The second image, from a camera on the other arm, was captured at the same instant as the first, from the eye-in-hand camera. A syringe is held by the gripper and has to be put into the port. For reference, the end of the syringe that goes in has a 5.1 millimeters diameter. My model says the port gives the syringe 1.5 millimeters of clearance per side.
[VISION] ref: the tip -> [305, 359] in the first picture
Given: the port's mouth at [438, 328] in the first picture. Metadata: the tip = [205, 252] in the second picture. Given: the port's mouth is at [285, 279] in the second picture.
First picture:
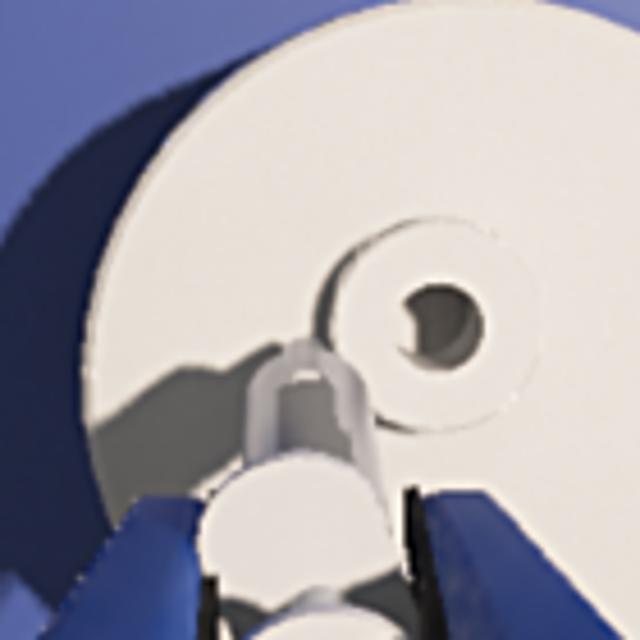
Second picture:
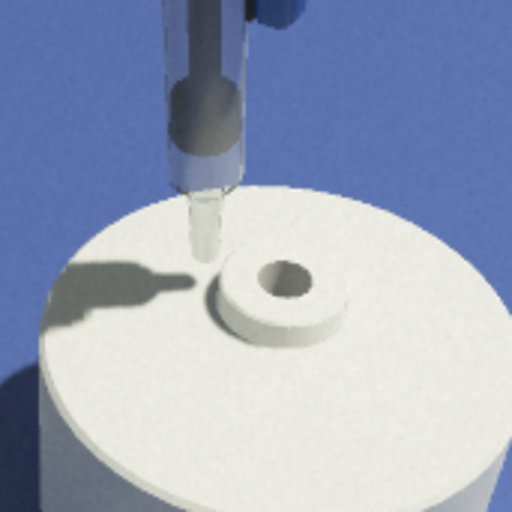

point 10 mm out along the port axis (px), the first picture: [450, 343]
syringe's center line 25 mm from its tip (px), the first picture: [310, 445]
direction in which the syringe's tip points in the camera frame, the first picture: [0.00, -0.30, 0.95]
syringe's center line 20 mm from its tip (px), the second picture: [205, 148]
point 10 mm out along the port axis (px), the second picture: [293, 225]
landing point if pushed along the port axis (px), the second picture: [204, 259]
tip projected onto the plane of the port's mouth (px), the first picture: [304, 357]
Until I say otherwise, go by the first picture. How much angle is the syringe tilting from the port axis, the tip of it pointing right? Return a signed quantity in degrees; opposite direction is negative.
1.2
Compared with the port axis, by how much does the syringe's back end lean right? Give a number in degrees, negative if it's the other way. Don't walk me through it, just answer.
-1.2
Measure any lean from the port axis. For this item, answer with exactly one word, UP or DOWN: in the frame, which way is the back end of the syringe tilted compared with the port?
DOWN
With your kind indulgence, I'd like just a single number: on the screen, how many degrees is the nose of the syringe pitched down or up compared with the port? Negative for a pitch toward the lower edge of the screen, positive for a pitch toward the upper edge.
+7.1°
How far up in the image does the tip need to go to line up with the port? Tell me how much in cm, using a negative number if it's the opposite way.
0.25
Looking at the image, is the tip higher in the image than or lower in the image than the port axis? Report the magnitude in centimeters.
0.25 cm lower
